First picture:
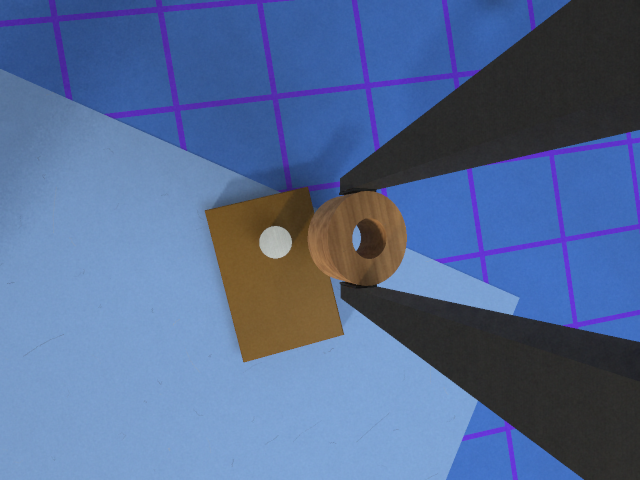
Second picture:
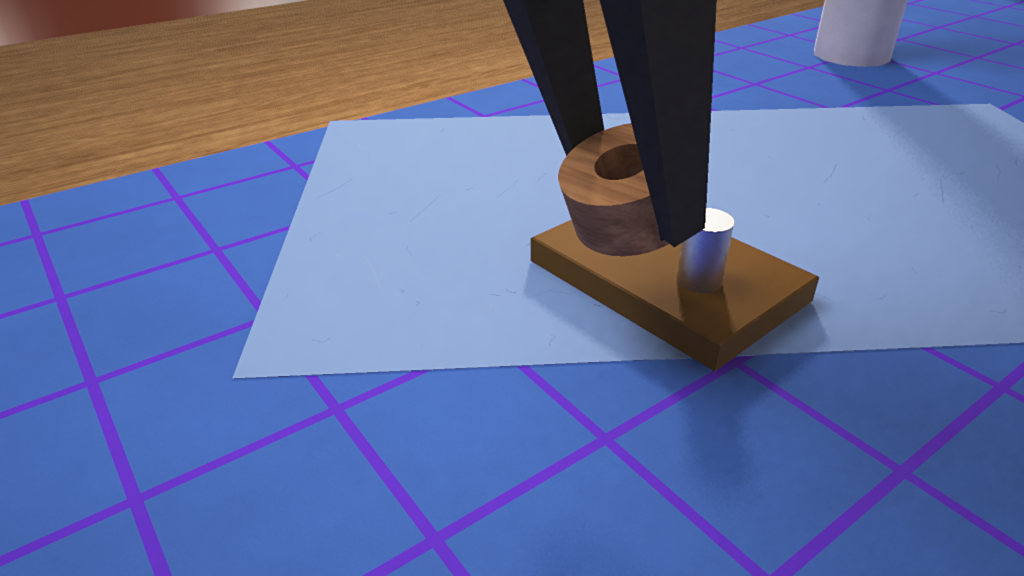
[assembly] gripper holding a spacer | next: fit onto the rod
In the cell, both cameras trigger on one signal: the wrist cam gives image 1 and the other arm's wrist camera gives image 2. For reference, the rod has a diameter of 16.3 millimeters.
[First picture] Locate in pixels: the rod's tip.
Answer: (275, 242)
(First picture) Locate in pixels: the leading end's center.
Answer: (345, 238)
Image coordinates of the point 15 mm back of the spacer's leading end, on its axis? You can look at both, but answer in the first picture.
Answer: (363, 238)
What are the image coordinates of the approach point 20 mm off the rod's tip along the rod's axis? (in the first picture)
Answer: (273, 243)
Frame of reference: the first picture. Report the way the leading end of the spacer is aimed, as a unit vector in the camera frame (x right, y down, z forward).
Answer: [-0.44, -0.02, 0.90]
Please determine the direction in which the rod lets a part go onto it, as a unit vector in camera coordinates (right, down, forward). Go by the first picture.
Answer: [-0.10, -0.01, 1.00]
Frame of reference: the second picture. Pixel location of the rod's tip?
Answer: (709, 219)
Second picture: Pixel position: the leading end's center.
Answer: (636, 212)
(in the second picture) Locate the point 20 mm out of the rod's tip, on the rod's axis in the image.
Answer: (719, 165)
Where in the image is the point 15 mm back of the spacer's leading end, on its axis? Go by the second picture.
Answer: (626, 175)
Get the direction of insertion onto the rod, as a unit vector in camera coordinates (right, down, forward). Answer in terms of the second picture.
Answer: [0.00, 0.82, 0.57]
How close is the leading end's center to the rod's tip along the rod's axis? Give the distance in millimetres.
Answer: 12.0 mm
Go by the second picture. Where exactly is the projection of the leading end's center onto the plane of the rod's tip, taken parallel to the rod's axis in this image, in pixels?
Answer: (632, 245)
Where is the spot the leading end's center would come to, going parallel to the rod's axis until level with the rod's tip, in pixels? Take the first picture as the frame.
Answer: (341, 238)
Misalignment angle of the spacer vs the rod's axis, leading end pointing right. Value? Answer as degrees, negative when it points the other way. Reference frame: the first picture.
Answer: -20
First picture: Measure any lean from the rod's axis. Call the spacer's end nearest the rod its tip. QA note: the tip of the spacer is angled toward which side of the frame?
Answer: Left
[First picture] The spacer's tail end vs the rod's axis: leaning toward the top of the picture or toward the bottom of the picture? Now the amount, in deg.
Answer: 0 degrees
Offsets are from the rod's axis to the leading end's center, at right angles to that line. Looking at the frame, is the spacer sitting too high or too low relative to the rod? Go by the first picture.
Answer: Too high
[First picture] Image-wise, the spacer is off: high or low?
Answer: High
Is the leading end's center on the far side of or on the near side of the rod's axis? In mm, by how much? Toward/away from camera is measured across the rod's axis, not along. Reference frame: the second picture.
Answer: 23.9 mm to the near side
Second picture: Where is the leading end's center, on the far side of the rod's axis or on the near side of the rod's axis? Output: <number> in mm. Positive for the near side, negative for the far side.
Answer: 23.9
